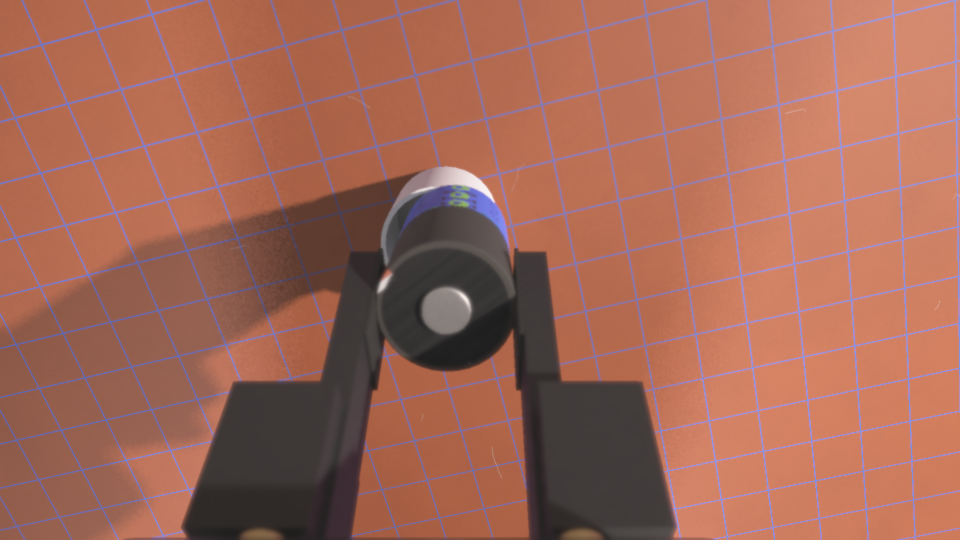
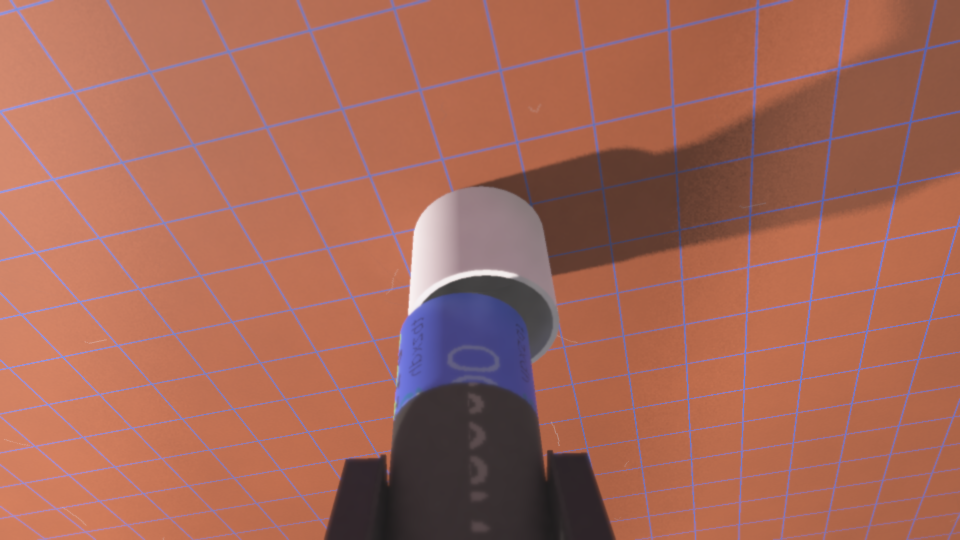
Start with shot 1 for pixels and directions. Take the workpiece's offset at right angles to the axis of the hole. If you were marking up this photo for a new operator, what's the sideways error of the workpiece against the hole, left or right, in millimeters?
Right, 3.4 mm

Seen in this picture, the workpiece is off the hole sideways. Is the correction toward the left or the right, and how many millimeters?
Toward the left, 3.4 mm

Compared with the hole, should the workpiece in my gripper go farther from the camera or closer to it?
It should go farther from the camera.

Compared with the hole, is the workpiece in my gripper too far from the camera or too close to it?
It's too close to the camera.

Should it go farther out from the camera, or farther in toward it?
Farther out from the camera, 3.5 mm.
